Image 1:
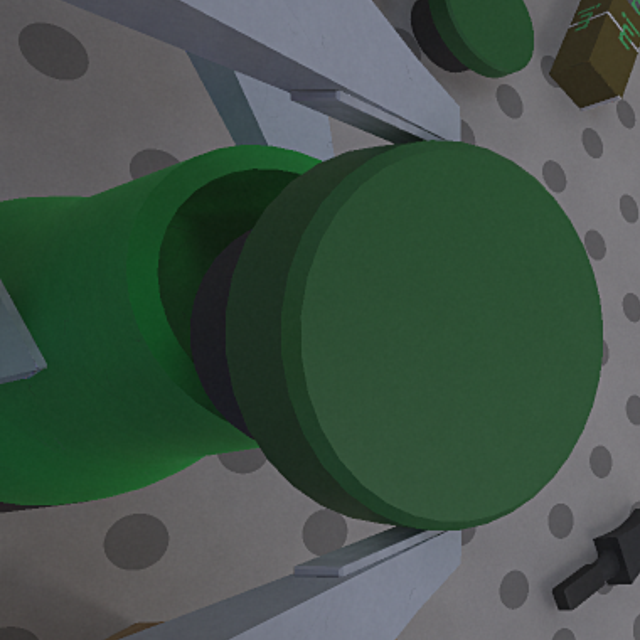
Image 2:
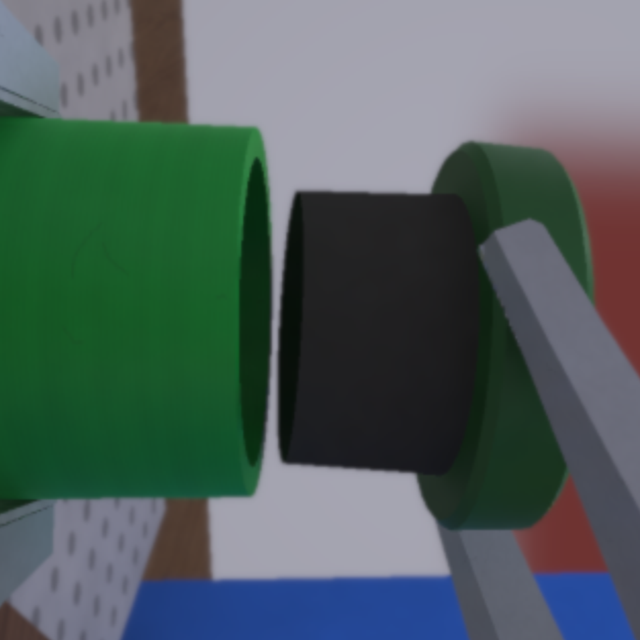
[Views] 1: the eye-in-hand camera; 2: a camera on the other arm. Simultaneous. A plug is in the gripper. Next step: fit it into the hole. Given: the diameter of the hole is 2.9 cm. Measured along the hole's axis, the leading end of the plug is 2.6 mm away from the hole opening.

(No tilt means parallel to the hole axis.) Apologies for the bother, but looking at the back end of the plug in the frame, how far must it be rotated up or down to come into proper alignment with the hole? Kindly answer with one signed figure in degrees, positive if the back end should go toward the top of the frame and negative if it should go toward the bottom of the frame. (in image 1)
+9°

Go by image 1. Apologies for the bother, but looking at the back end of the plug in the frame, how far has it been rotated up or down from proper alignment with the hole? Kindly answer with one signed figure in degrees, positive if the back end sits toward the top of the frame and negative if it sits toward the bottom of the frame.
-9°
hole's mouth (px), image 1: x=299, y=292
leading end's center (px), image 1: x=319, y=335
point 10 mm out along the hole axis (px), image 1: x=357, y=277
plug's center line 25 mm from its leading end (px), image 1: x=480, y=337
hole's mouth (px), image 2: x=256, y=312
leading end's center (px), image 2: x=288, y=326
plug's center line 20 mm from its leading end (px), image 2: x=483, y=336
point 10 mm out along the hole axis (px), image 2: x=364, y=314
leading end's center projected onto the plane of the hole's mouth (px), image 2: x=262, y=326
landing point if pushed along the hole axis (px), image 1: x=304, y=338
